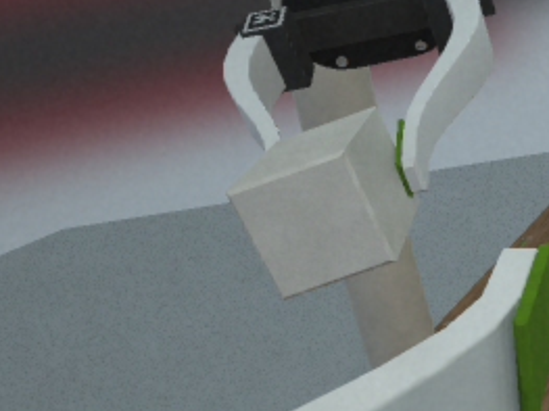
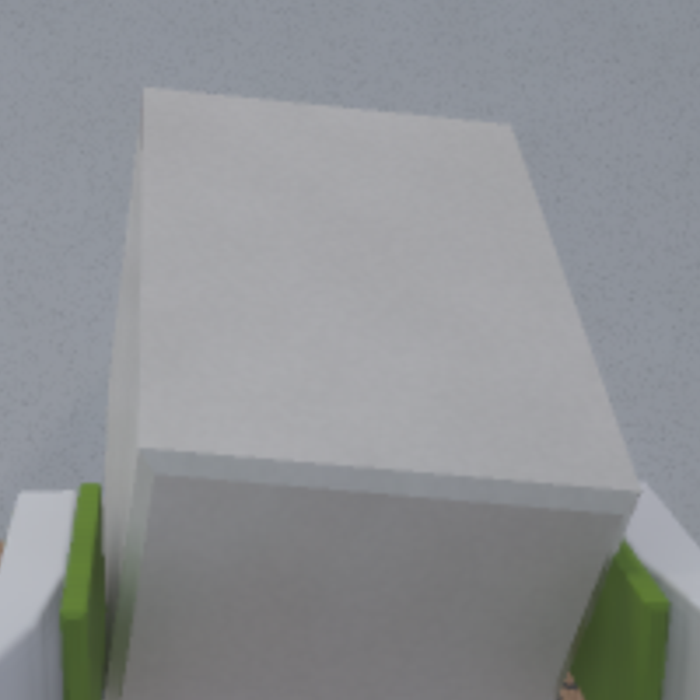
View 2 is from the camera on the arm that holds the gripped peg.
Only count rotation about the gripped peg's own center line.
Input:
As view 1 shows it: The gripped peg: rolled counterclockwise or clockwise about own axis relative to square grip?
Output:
Counterclockwise
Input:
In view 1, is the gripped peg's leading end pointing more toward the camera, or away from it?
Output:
Toward
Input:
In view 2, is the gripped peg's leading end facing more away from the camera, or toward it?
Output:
Away
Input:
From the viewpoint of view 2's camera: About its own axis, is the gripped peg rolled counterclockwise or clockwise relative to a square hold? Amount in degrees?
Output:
Clockwise, 8 degrees
